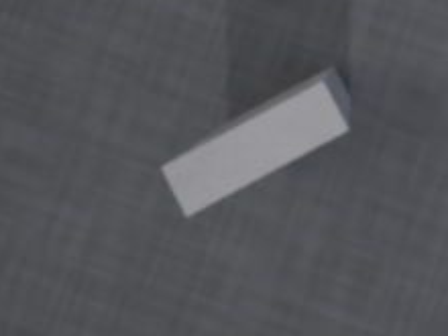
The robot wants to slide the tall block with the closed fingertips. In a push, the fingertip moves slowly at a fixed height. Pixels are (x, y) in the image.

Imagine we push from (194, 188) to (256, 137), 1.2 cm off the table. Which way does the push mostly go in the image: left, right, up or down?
right

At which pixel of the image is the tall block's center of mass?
(275, 125)

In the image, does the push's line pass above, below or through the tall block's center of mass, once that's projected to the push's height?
Through it

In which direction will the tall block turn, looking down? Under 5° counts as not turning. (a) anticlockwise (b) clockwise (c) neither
c
